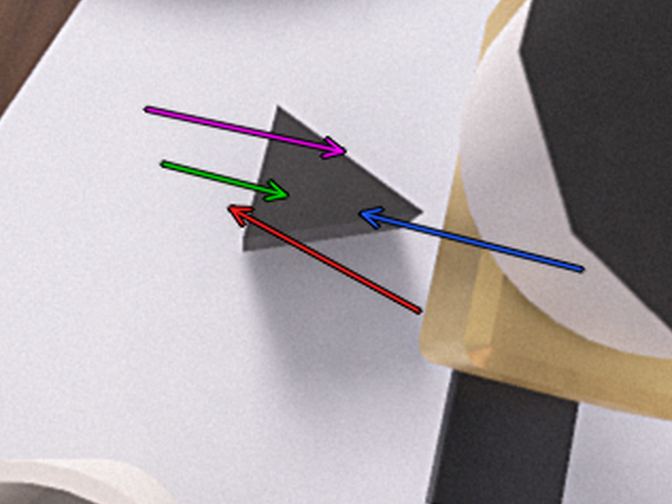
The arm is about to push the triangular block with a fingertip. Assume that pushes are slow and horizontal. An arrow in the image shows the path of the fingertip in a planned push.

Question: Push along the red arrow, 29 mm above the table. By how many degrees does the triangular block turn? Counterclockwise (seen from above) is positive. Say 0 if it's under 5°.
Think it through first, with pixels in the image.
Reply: The push goes from (418, 310) to (231, 208).
In the image, it goes mostly left.
The center of mass is at (309, 195). Projected to the push's height, it's at (313, 186).
The push's line passes below the center of mass.
Pushing left, below the center of mass, turns it clockwise.
Answer: -30
